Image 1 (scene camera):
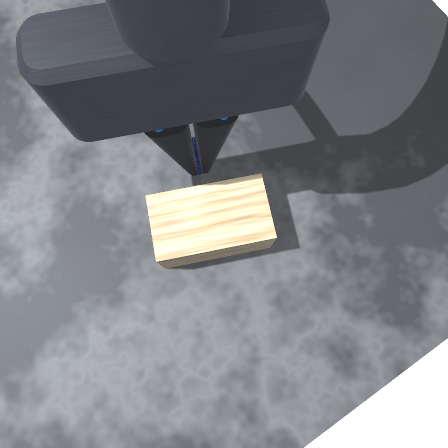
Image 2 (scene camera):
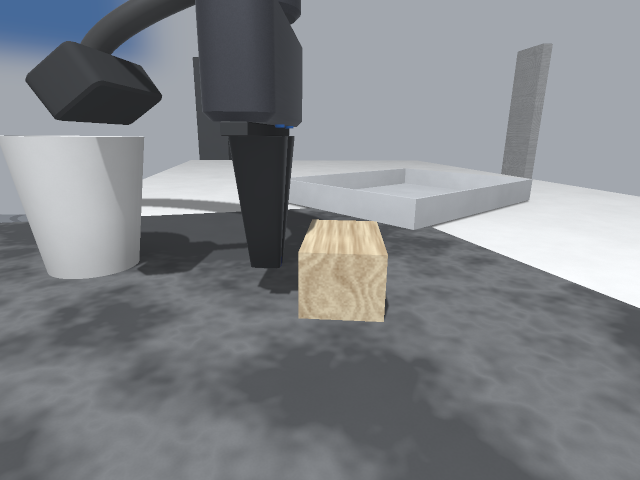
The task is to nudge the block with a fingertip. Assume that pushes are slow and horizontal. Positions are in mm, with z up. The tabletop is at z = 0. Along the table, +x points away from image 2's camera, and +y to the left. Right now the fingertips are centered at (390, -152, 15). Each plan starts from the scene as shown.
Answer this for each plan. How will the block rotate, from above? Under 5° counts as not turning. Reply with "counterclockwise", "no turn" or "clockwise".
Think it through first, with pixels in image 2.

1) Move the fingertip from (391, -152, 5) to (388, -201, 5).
Center of mass: (342, 263)
Path: (267, 280) to (346, 283)
The line of the push goes through the center of mass.
That leaves almost no lever to turn it.
Answer: no turn

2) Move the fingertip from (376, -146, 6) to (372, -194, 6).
Center of mass: (342, 263)
Path: (254, 289) to (335, 292)
Looking along the push, its line passes 16 mm right of the center of mass.
Pushing on the right turns it counterclockwise.
Answer: counterclockwise

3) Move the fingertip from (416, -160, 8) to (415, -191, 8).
Center of mass: (342, 263)
Path: (284, 263) to (329, 264)
Looking along the push, its line passes 27 mm left of the center of mass.
Pushing on the left turns it clockwise.
Answer: clockwise
